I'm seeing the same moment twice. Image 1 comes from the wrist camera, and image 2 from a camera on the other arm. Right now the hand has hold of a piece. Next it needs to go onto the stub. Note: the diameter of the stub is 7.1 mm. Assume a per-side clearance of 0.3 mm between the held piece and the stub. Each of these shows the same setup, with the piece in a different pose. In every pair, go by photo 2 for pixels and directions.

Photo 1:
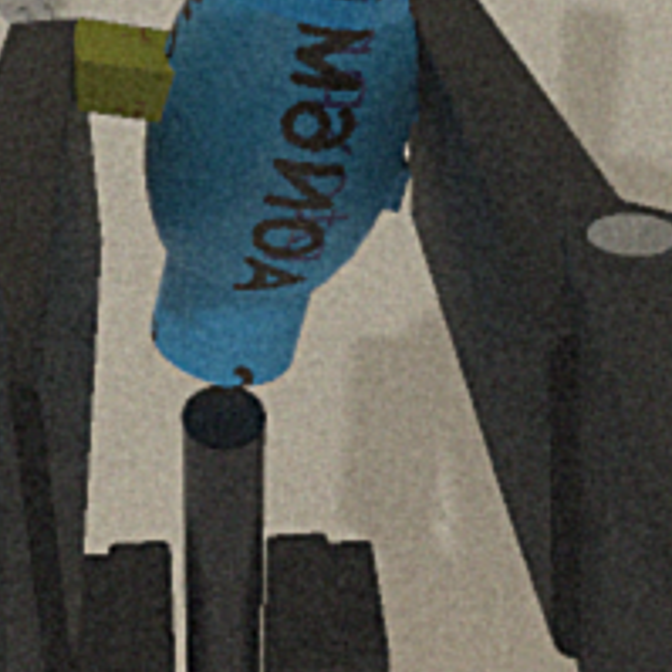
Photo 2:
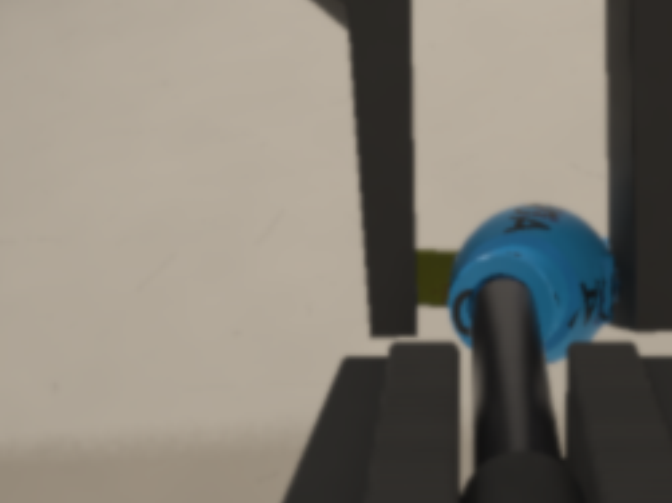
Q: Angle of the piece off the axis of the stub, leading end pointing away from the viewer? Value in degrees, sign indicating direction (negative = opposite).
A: -10
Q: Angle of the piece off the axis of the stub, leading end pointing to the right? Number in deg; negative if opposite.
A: -11
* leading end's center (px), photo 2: [501, 307]
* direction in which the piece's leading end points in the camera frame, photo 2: [-0.20, 0.13, -0.97]
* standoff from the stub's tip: 7 mm

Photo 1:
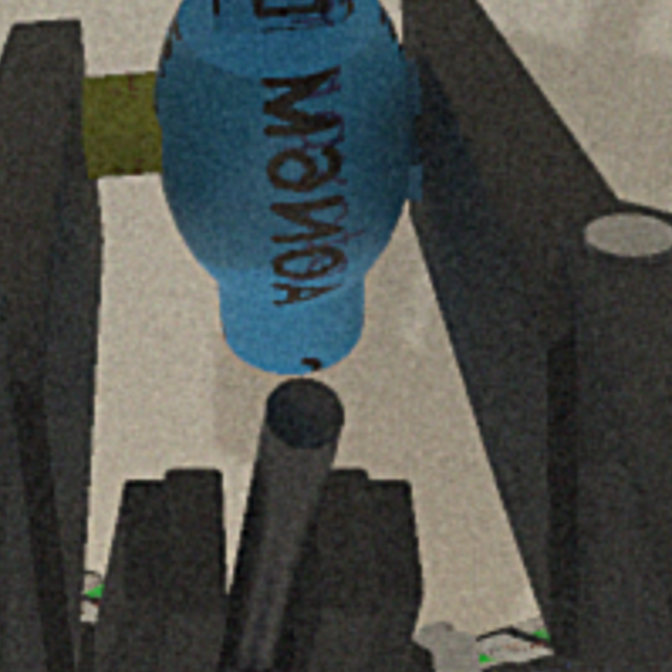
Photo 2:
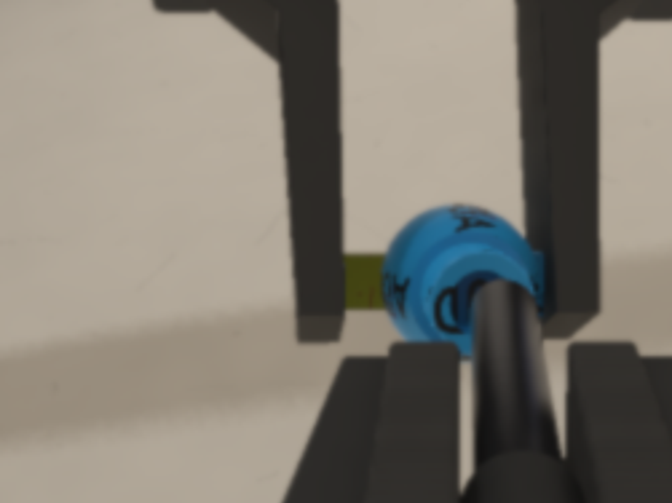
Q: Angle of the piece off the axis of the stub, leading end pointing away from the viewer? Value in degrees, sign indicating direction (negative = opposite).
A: -9
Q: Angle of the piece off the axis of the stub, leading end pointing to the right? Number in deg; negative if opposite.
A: 8
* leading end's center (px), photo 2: [482, 303]
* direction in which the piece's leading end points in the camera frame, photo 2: [0.14, 0.12, -0.98]
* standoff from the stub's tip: 11 mm

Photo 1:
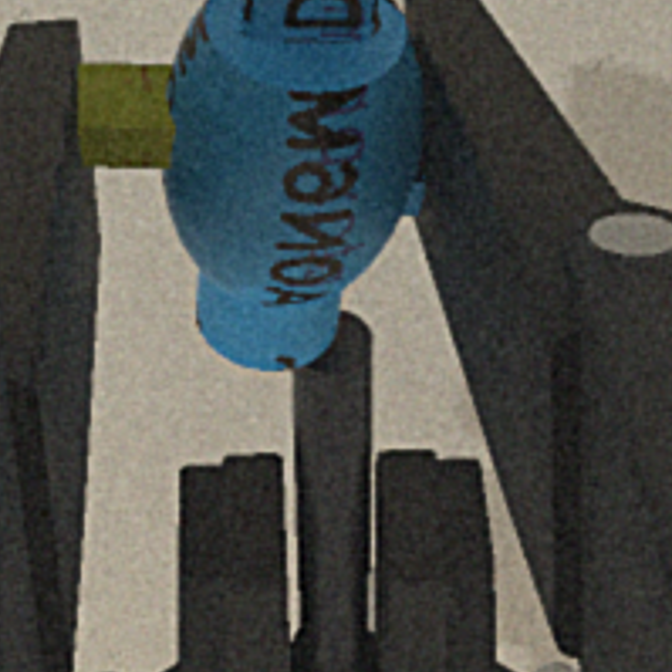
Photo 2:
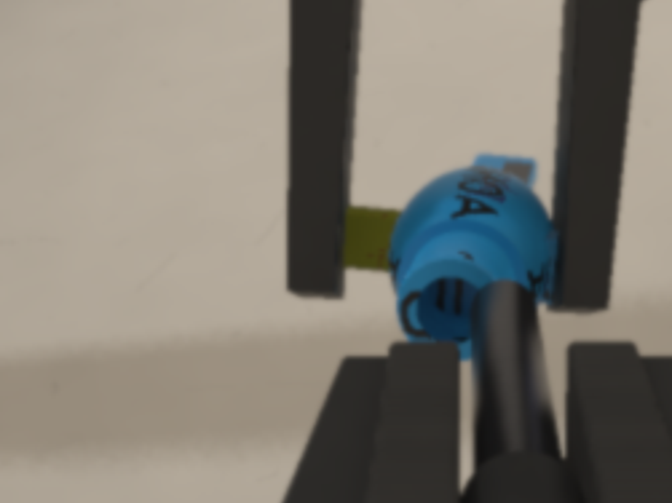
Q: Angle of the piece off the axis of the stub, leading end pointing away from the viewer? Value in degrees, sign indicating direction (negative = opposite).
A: 2
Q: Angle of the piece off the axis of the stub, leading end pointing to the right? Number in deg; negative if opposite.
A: -7
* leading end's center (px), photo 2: [451, 310]
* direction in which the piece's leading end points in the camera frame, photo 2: [-0.10, 0.31, -0.94]
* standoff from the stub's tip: 3 mm

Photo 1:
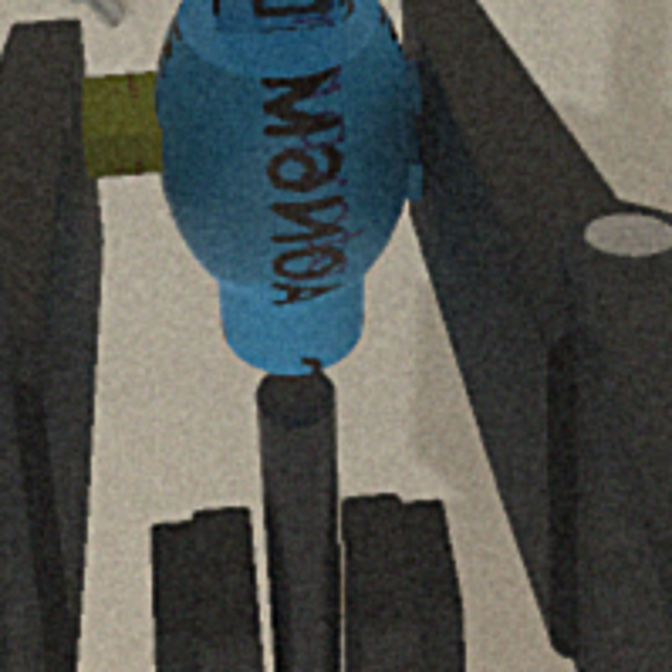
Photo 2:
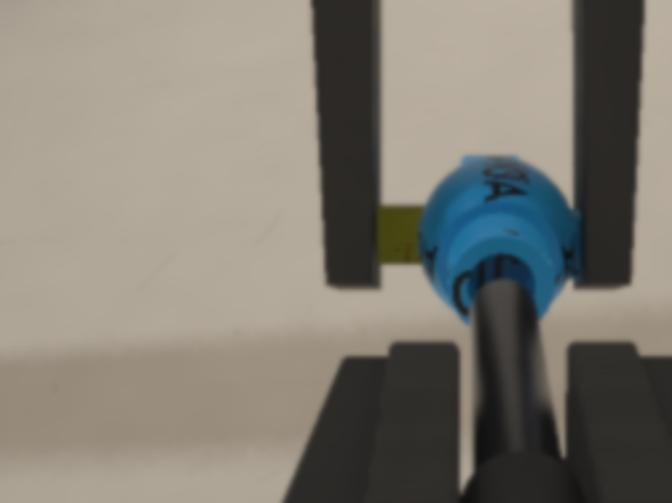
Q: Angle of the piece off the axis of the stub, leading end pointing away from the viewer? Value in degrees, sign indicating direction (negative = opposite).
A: 0
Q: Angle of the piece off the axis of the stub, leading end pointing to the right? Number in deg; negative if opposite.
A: 0
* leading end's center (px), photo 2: [501, 286]
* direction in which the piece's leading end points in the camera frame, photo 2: [0.01, 0.28, -0.96]
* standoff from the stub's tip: 9 mm
